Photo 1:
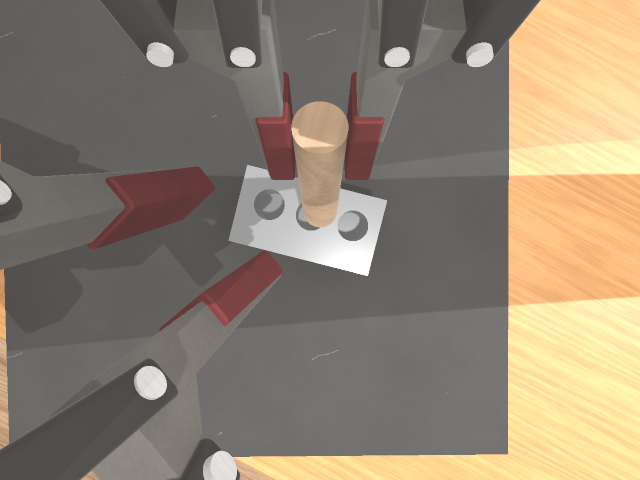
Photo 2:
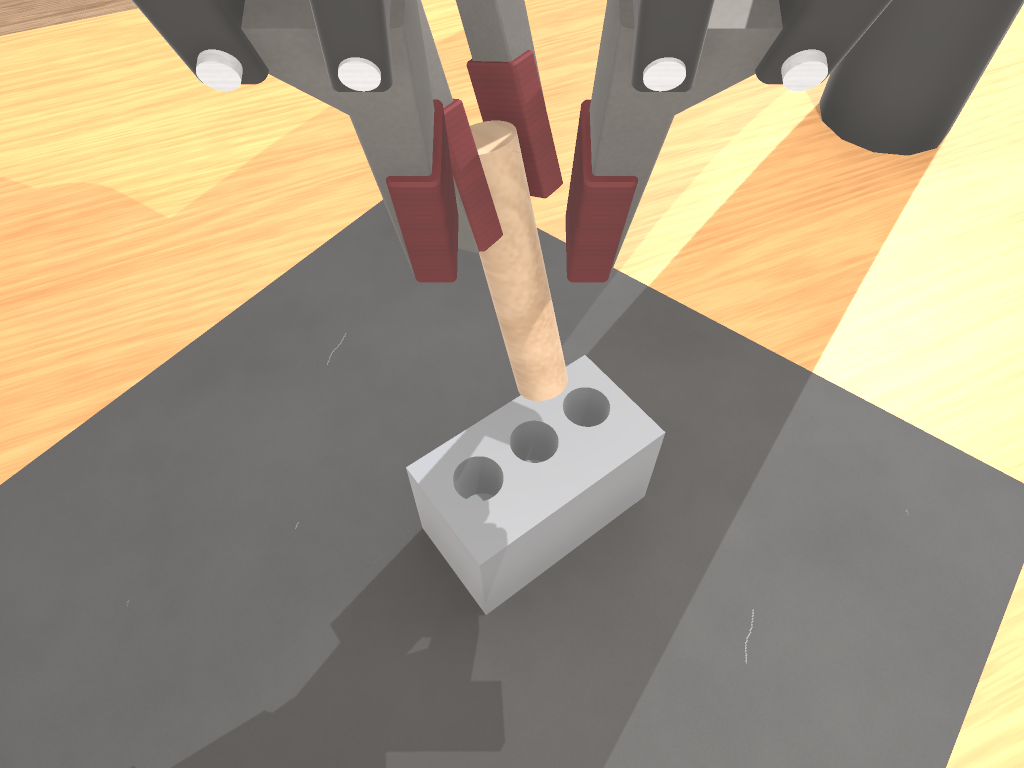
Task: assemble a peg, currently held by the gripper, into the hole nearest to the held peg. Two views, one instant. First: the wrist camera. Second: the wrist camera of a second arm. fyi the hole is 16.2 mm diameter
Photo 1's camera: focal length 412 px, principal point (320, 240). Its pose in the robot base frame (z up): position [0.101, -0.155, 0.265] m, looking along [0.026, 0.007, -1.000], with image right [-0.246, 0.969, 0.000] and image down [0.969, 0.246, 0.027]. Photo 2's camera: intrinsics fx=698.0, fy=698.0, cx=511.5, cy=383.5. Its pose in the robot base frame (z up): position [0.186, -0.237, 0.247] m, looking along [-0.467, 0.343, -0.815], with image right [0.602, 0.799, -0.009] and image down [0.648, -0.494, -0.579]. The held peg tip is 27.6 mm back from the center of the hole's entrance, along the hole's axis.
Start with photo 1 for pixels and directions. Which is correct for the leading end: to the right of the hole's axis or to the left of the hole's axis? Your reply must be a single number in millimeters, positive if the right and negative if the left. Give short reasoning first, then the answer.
Leading end at (320, 210), hole at (311, 215)
Gap along the axis ≈ 27.6 mm
Pushed straight in, it lands at (320, 213)
Its miss has a component of 8.9 px to the right
Scale that way ≈ 1.9 px/mm
Offset = 8.9 / 1.9 = 4.7 mm
Final answer: 4.7

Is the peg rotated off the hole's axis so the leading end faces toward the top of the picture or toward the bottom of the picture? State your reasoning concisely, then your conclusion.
Leading end at (320, 210)
50 mm back along its center line: (320, 168)
If it were straight, that would be at (320, 204)
The difference has a component of 36.3 px toward the top of the picture
At about 2.95 px/mm, that's 36.3 / 2.95 = 12.3 mm
Its upper end leans asin(12.3 / 50) = 14° that way, so its leading end points toward the bottom of the picture
Final answer: Down

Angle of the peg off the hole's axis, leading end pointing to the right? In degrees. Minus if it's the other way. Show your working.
Leading end at (320, 210)
50 mm back along its center line: (320, 168)
If it were straight, that would be at (320, 204)
The difference has a component of 0.0 px to the left
At about 2.94 px/mm, that's 0.0 / 2.94 = 0.0 mm
Its upper end leans asin(0.0 / 50) = 0° that way
Final answer: 0

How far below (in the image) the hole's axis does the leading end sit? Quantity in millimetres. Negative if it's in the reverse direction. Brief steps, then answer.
Leading end at (320, 210), hole at (311, 215)
Gap along the axis ≈ 27.6 mm
Pushed straight in, it lands at (320, 213)
Its miss has a component of 2.1 px toward the top of the picture
Scale that way ≈ 1.9 px/mm
Offset = 2.1 / 1.9 = 1.1 mm
Final answer: -1.1

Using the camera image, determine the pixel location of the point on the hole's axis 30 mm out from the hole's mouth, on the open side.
(309, 213)

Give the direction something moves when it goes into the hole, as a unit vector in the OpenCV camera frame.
[0.00, -0.03, 1.00]

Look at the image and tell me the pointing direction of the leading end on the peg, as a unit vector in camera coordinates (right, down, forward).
[0.00, 0.22, 0.98]

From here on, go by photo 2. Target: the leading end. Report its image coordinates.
(542, 382)

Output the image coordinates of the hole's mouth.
(534, 441)

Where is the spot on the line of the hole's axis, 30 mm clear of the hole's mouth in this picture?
(535, 389)

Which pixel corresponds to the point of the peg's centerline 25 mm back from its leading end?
(527, 320)

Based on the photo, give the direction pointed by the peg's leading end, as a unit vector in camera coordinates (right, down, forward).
[0.20, 0.69, 0.70]

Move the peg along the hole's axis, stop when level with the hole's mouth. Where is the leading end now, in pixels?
(540, 430)
